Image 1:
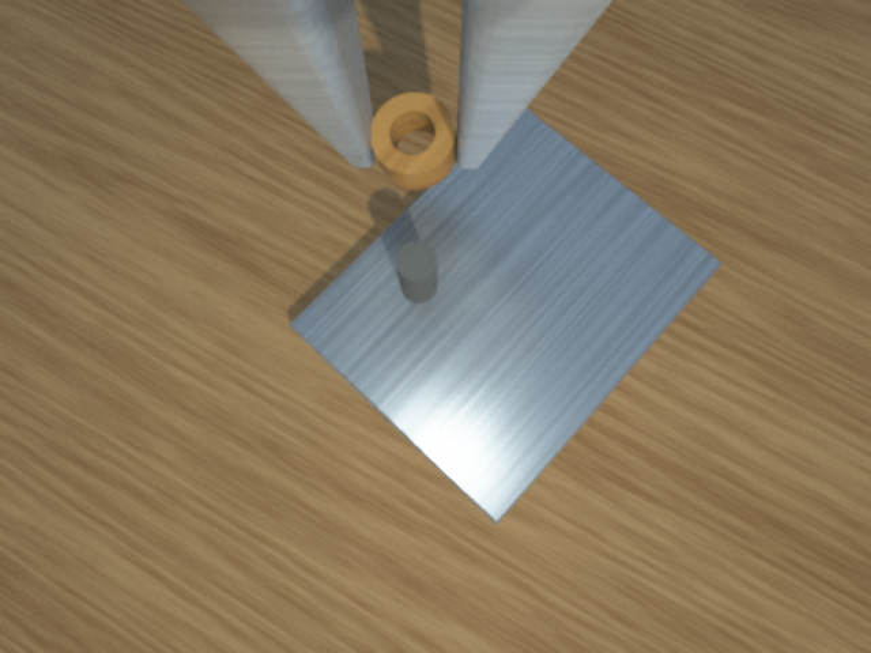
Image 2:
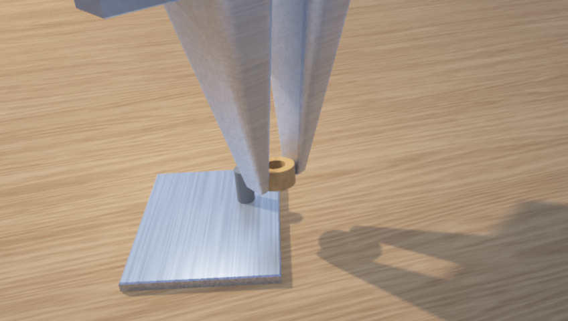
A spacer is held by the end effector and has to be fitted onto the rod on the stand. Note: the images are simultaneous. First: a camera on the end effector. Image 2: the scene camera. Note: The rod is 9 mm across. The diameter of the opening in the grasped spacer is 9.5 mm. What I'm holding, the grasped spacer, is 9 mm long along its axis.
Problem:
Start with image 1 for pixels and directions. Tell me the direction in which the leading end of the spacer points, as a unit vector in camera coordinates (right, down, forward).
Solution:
[0.09, 0.12, 0.99]

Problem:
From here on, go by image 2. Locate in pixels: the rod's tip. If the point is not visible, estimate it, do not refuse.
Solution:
(242, 168)

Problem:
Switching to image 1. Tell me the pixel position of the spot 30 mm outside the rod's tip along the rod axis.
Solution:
(408, 198)

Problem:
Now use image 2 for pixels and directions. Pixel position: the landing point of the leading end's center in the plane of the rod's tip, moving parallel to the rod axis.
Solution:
(276, 188)

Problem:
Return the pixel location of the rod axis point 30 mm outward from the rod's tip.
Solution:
(236, 113)

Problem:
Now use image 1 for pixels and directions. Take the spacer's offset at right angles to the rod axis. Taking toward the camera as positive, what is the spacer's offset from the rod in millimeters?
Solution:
-24.3 mm

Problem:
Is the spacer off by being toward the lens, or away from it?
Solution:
Away from the lens, 24.3 mm.

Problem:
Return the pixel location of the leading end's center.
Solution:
(417, 151)

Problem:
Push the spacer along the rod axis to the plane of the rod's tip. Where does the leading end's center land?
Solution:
(418, 158)

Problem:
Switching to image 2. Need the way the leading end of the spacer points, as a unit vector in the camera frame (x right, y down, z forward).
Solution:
[0.08, 0.91, 0.40]

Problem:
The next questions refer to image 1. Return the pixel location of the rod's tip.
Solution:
(416, 260)

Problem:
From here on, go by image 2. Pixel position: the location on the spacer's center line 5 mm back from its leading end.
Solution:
(275, 173)

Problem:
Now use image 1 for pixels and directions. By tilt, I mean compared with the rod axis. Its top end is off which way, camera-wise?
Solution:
Toward the camera.

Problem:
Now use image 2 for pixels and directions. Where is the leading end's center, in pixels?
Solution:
(276, 183)
